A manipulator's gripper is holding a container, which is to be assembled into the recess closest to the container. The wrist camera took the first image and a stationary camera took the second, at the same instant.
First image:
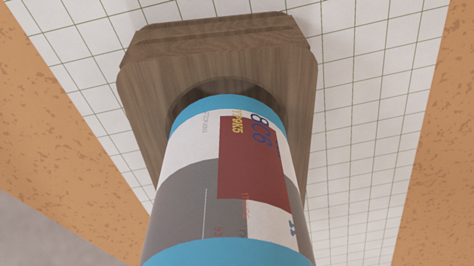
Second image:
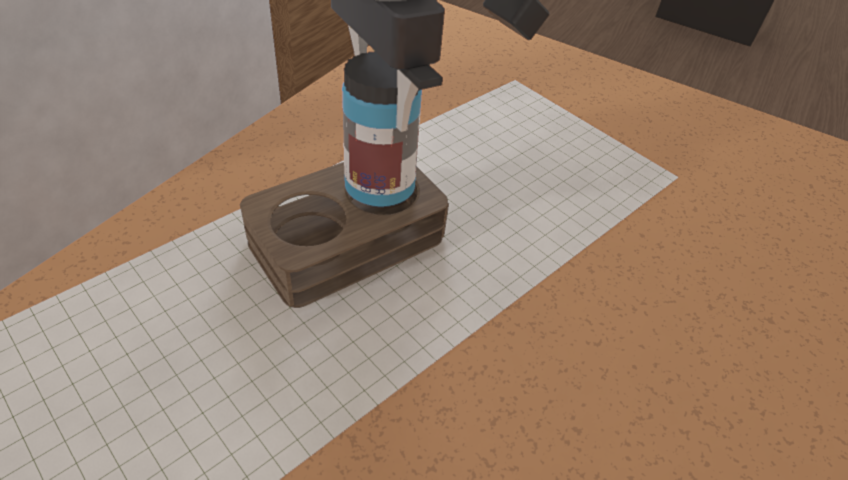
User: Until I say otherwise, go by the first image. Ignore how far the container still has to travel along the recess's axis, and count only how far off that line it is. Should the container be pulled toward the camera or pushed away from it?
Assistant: pulled
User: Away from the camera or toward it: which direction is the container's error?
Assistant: Away from the camera.
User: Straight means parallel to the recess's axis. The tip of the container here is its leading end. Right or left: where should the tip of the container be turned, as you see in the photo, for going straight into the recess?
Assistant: left
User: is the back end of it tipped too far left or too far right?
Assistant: left
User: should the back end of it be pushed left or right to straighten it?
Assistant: right
